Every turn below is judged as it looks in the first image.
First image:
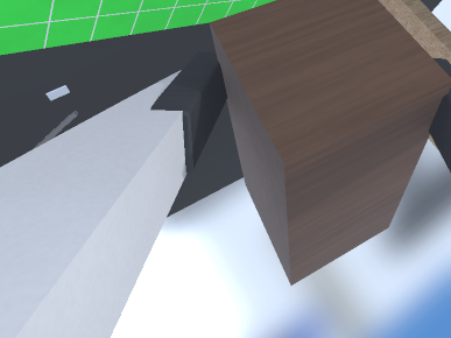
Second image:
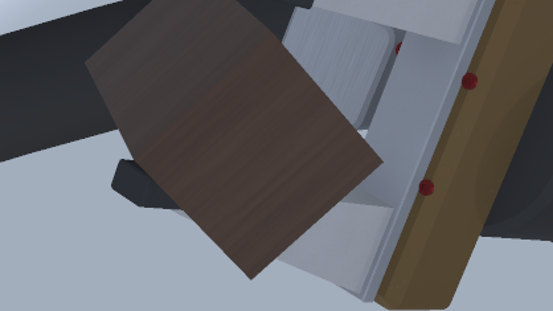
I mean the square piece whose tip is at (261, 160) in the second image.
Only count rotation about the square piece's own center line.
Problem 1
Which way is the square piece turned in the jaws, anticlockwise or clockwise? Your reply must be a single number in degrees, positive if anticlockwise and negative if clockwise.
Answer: 29
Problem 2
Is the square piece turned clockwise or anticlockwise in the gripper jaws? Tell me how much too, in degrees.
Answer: Anticlockwise, 29°
